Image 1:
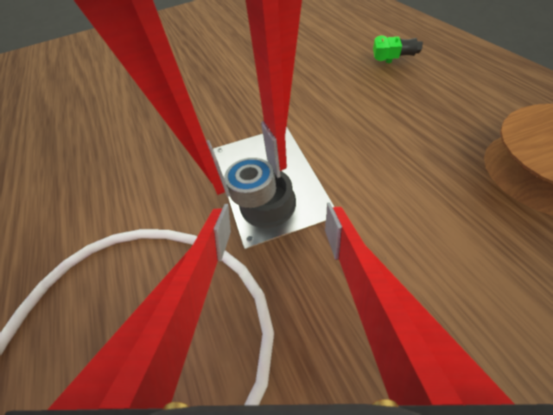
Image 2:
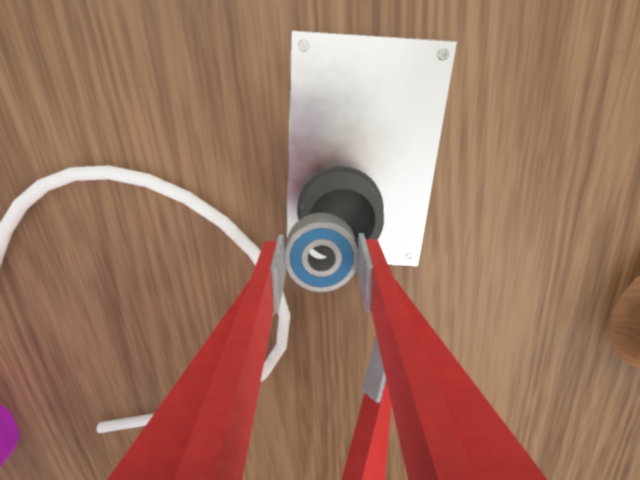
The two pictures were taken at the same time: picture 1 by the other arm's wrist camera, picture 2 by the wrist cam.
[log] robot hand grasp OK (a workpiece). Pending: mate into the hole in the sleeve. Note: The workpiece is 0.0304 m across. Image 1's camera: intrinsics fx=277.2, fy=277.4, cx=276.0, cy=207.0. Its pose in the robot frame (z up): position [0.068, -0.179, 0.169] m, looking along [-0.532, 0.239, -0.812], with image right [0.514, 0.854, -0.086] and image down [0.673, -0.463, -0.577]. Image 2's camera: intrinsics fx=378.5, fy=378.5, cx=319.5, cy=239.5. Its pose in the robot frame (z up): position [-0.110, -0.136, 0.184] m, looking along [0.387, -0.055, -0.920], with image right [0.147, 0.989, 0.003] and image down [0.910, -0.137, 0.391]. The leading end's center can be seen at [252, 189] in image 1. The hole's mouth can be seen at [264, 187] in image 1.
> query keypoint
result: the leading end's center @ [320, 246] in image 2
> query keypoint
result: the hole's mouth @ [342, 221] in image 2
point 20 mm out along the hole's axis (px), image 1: [260, 167]
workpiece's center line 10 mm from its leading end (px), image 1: [249, 178]
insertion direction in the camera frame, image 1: [0.09, 0.58, 0.81]
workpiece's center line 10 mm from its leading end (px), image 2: [321, 254]
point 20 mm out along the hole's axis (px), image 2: [344, 238]
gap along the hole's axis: 12 mm
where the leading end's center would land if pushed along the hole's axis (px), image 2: [320, 236]
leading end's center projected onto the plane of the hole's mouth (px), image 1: [255, 200]
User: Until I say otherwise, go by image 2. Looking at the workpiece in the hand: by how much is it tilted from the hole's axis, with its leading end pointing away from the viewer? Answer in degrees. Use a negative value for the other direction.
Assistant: 3
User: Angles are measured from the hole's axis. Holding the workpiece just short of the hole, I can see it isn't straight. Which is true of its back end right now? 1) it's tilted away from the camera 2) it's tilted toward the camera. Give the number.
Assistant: 2
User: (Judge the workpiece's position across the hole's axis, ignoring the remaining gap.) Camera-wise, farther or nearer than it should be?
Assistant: Farther
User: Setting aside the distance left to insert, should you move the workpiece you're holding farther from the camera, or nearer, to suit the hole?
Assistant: Nearer
